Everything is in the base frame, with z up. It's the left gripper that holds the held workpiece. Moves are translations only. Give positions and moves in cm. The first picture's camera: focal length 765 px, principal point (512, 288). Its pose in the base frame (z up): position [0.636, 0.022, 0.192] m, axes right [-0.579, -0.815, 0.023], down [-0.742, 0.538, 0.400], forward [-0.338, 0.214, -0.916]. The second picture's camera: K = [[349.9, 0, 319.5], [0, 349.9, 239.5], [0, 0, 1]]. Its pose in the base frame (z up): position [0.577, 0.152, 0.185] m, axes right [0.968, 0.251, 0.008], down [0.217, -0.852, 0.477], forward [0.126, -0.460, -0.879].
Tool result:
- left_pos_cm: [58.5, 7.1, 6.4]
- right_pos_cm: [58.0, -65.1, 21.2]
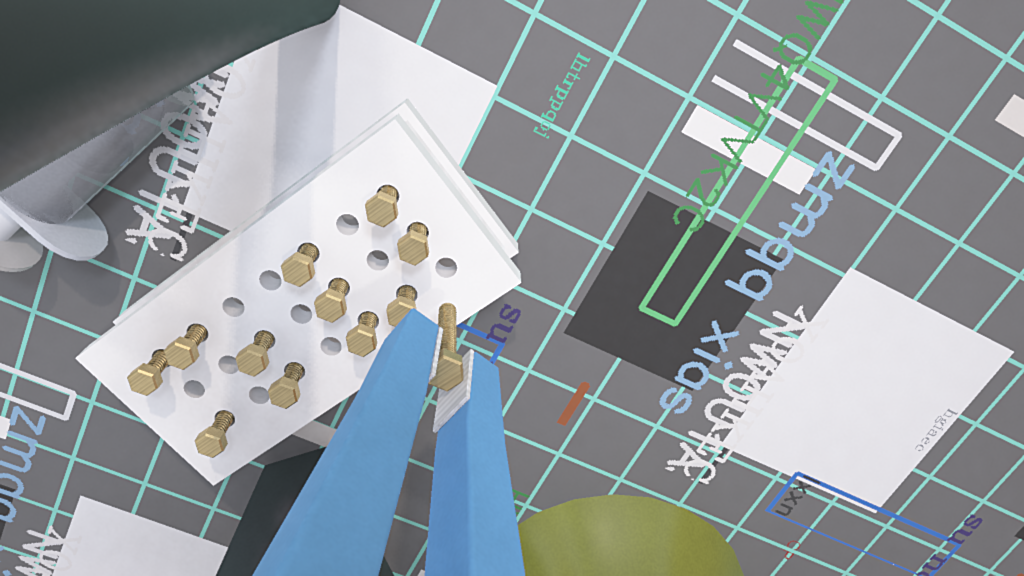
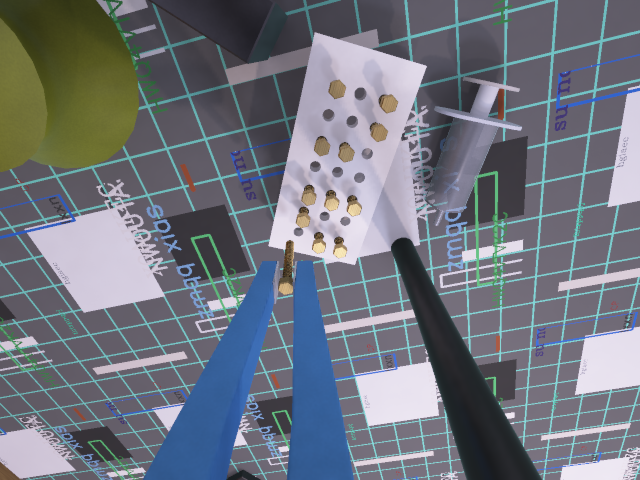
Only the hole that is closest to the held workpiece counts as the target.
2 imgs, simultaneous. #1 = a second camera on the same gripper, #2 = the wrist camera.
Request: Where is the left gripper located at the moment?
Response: [58.5, 7.1, 6.4]
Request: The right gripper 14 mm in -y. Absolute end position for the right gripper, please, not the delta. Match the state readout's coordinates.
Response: [58.0, -66.5, 21.2]
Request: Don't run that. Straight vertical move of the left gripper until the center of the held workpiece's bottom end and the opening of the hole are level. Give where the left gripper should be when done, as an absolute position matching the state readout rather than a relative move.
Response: [58.5, 7.1, 4.8]
